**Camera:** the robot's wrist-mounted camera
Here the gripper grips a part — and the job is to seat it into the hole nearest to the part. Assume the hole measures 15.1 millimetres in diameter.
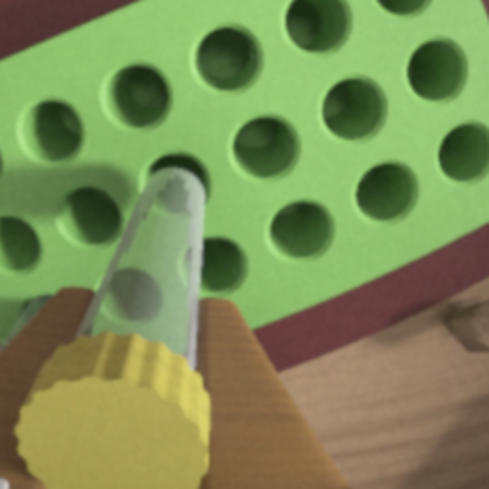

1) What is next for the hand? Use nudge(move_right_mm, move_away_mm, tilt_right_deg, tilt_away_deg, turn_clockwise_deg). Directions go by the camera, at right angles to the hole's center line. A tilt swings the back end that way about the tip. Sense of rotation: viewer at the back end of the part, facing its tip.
nudge(-0.3, -0.3, 0, 0, 0)
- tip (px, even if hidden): (173, 197)
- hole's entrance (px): (175, 185)
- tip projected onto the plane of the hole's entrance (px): (176, 186)
